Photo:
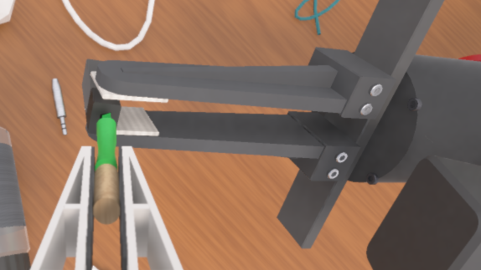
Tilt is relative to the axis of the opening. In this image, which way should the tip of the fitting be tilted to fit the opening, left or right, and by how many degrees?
Left, 5 degrees
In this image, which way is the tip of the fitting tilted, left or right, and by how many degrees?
Right, 5 degrees
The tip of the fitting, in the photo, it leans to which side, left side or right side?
right
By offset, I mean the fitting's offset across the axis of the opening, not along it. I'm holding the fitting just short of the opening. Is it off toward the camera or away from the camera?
It's off toward the camera.
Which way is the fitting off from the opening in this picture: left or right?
right
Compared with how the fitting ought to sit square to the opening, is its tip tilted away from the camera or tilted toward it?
Away from the camera
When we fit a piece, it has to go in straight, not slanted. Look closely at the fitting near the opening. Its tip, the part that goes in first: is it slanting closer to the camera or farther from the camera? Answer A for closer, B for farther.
B
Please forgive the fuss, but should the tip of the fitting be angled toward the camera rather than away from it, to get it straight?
Yes
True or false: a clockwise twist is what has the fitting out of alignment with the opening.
False
